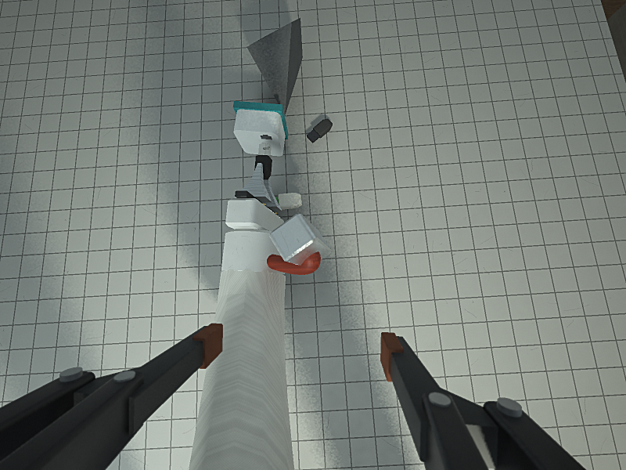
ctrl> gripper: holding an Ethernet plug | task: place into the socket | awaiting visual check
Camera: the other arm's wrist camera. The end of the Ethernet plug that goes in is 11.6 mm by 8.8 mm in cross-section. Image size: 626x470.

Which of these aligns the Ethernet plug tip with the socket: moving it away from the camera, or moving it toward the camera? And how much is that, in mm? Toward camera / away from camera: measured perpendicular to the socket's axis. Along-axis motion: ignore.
Can't tell exactly from this view: probably between 6.0 mm toward and 4.0 mm away. A closer look or another angle would help.
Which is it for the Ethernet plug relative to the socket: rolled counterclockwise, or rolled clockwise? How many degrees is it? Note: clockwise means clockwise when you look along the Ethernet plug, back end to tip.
Unclear from this view: probably between 22° clockwise and 22° counterclockwise. I'd look again from closer, or from another side.
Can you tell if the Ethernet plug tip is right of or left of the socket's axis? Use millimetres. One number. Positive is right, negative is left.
0.1
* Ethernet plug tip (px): (265, 144)
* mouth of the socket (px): (266, 137)
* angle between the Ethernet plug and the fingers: 2°
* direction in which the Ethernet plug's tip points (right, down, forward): [0.06, -0.99, 0.14]
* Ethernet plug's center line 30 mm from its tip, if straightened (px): (261, 170)
